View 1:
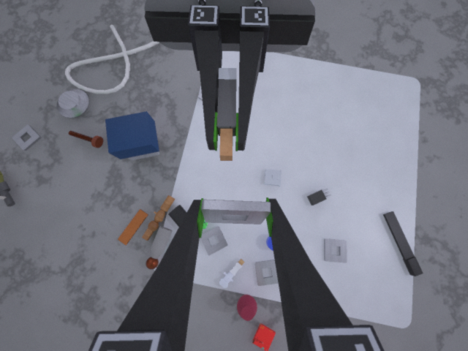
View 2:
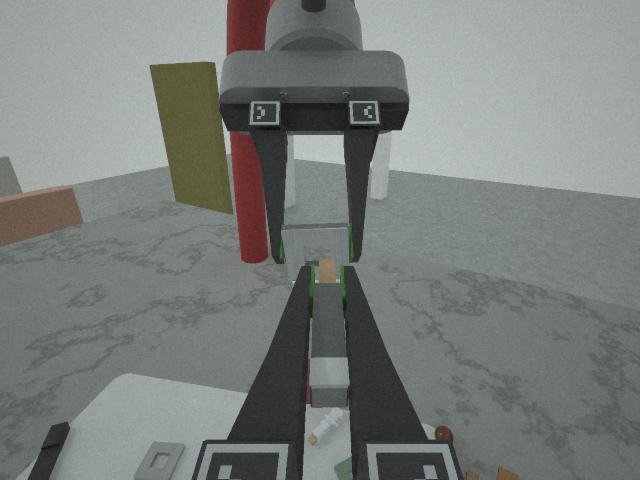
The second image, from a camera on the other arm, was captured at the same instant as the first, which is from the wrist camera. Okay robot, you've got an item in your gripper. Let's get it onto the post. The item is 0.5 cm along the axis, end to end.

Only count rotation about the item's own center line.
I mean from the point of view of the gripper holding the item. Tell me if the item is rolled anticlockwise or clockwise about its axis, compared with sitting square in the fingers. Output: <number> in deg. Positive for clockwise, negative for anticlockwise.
3
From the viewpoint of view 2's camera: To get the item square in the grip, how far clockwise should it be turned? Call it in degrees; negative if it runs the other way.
3
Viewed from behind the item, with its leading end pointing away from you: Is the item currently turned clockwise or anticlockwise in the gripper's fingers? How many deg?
3 deg clockwise
